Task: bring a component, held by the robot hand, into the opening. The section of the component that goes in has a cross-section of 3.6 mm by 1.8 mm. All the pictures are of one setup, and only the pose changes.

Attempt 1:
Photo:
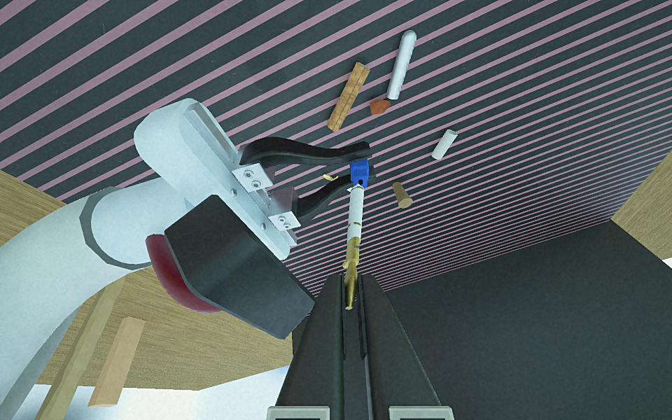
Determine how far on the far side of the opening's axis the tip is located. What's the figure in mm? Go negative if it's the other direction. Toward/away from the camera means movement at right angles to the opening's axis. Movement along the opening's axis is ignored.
0.2
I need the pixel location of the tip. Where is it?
(357, 185)

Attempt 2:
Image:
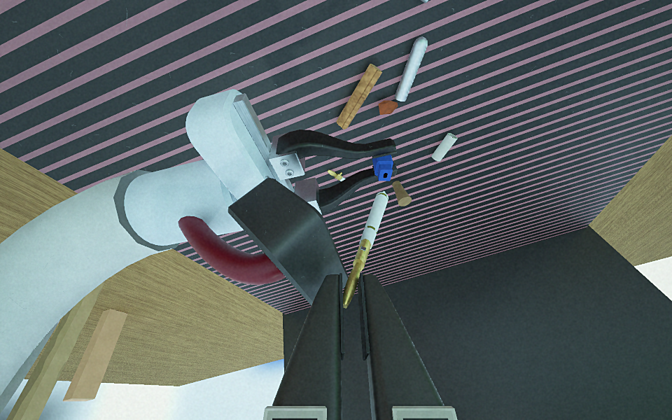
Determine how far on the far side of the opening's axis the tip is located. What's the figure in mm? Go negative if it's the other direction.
-4.2
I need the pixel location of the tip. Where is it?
(383, 192)

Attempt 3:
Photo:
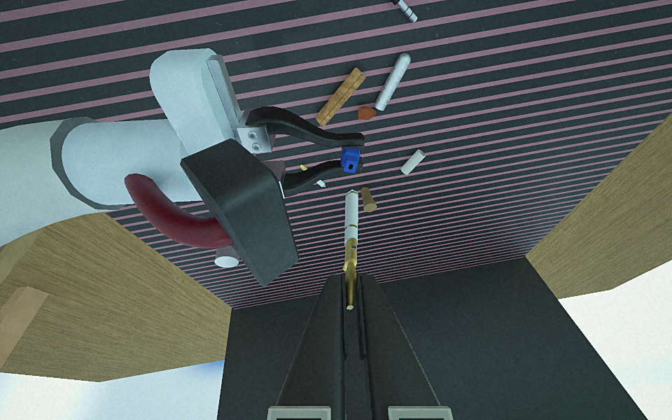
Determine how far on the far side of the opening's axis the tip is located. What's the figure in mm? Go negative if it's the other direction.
0.1
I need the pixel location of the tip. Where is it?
(351, 191)

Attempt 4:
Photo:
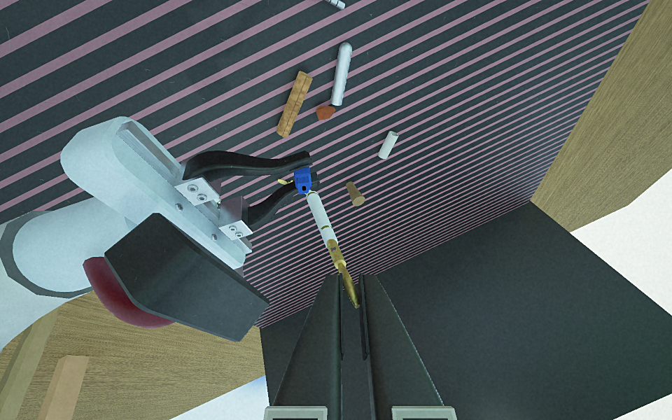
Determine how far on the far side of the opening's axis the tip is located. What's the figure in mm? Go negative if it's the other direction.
-8.4
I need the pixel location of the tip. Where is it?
(310, 191)

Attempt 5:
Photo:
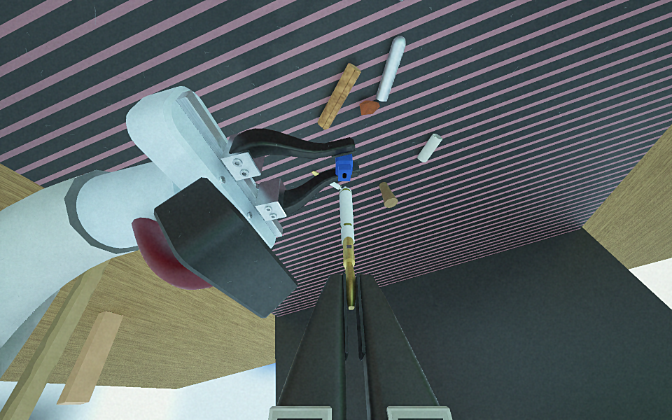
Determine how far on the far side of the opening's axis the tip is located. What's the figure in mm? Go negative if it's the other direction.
0.0
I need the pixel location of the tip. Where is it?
(345, 188)

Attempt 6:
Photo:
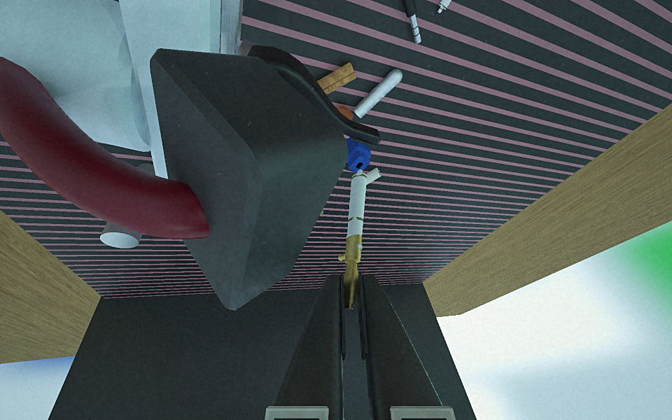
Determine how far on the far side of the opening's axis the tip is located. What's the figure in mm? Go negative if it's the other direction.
1.6
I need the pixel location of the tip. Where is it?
(359, 170)

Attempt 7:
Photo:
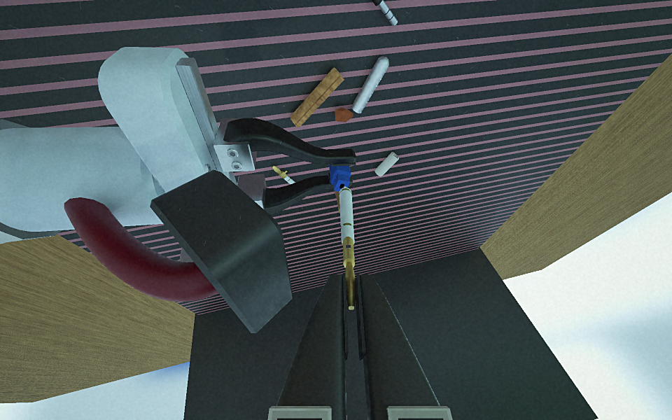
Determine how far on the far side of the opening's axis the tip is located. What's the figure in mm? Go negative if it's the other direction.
-3.5
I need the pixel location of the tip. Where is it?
(345, 188)

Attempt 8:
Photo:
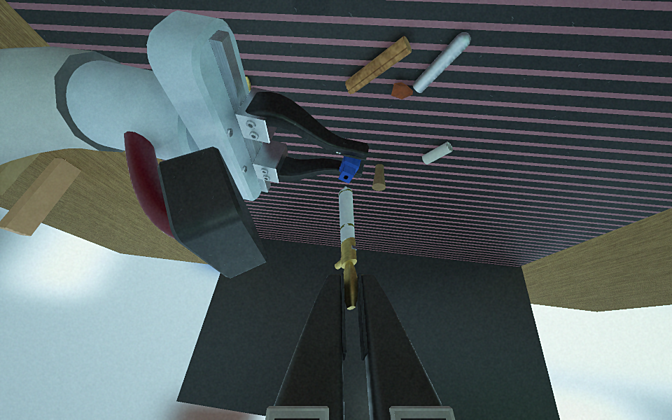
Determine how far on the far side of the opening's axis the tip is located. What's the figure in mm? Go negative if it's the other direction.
-6.3
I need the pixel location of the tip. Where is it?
(345, 188)
